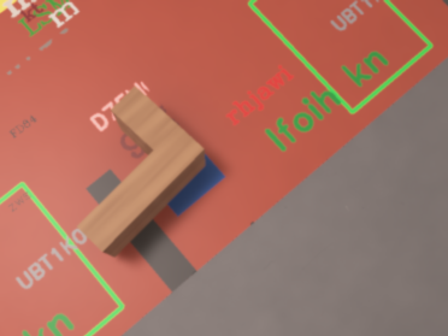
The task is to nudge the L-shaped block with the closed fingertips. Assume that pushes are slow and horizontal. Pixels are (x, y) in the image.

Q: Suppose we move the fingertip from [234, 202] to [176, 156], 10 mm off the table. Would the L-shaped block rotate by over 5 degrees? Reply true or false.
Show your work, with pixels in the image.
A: In the image, it goes mostly left.
The center of mass is at [146, 173].
The push's line passes above the center of mass.
Pushing left, above the center of mass, turns it counterclockwise.
Answer: true
